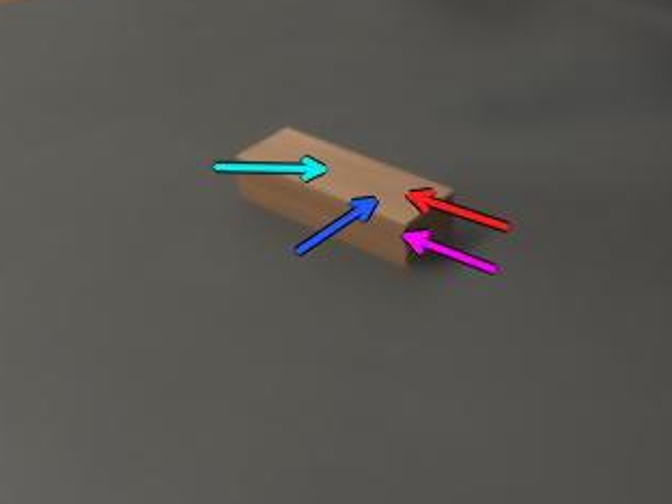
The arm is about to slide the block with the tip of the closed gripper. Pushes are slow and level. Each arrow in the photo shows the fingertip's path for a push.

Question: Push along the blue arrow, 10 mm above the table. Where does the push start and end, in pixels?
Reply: From [299, 250] to [372, 201]

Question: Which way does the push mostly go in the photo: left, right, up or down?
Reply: right

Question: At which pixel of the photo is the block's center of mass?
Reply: [343, 193]

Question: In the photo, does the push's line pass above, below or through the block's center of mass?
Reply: Below it

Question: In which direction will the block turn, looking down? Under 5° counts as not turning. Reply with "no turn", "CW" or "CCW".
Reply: CCW
